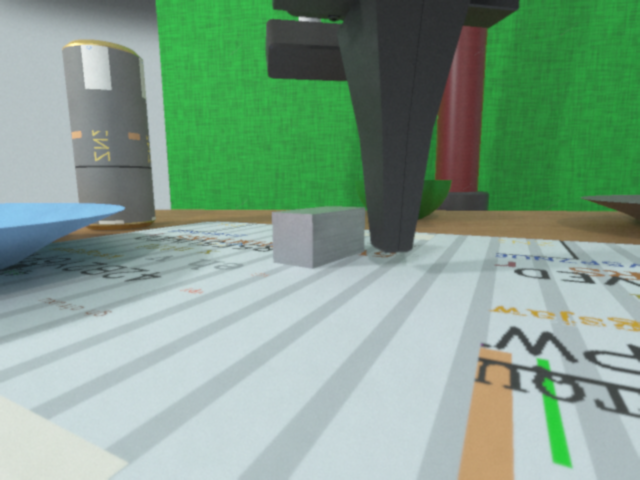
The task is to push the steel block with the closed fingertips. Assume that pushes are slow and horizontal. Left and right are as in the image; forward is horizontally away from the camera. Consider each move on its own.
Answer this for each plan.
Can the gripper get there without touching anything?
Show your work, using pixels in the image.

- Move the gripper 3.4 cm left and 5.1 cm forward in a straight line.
Path of the gripper's tip: [390, 249] to [306, 232]
Height above the table: 0.8 cm to 0.8 cm
After 1.9 cm, a finger hits the steel block at [340, 210].
Answer: No.

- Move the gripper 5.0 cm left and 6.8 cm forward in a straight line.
Path of the gripper's tip: [390, 249] to [280, 228]
Height above the table: 0.8 cm to 0.8 cm
After 1.8 cm, a finger hits the steel block at [339, 210].
Answer: No.

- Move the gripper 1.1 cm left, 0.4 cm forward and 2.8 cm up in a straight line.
Path of the gripper's tip: [390, 249] to [360, 176]
Height above the table: 0.8 cm to 3.7 cm
Nothing is in the way.
Answer: Yes.

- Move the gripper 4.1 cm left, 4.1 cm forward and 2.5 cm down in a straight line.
Path of the gripper's tip: [390, 249] to [292, 283]
Height above the table: 0.8 cm to -1.6 cm
After 1.8 cm, a finger hits the steel block at [335, 211].
Answer: No.
